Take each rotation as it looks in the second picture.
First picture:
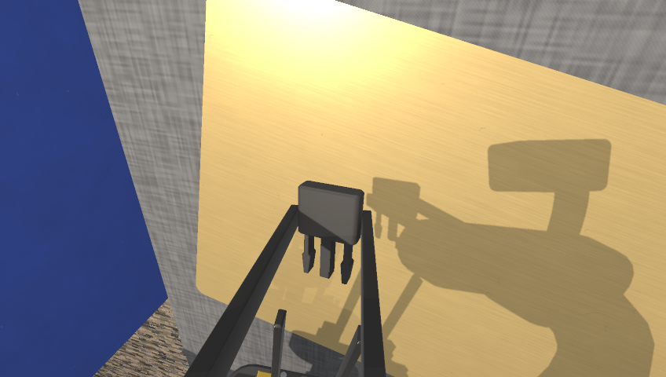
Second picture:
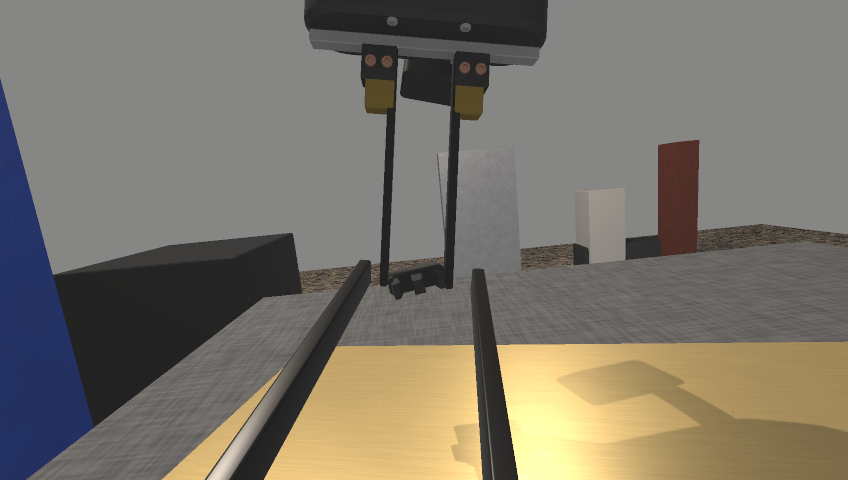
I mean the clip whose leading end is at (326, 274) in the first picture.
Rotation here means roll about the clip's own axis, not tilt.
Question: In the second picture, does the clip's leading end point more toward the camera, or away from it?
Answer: toward
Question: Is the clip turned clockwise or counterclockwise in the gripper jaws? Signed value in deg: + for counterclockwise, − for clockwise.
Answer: 16
